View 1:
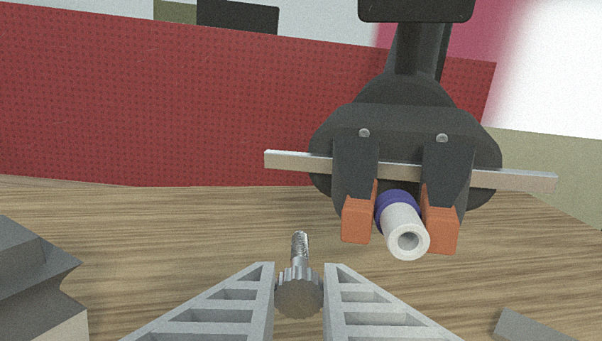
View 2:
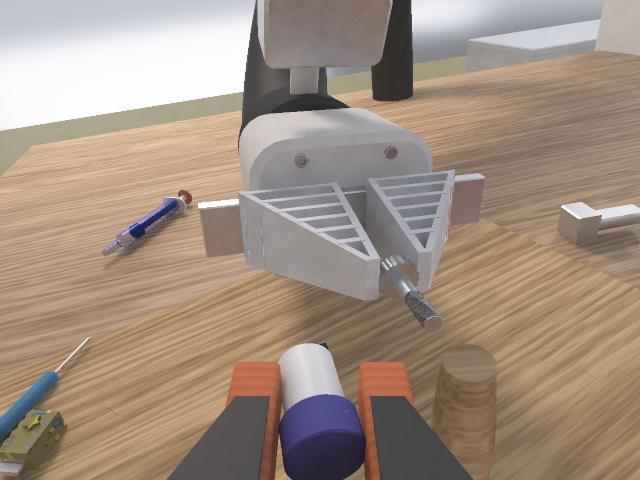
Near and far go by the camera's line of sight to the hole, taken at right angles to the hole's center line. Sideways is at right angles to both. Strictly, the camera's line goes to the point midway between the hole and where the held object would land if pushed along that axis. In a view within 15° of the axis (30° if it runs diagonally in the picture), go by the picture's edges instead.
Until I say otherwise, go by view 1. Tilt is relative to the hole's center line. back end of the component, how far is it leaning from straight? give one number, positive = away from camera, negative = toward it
+4°
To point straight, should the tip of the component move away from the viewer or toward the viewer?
away
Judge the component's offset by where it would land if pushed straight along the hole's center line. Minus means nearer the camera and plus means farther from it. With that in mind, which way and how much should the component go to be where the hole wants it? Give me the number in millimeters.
+9.6 mm
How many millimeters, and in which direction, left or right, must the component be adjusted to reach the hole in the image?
30.9 mm, right
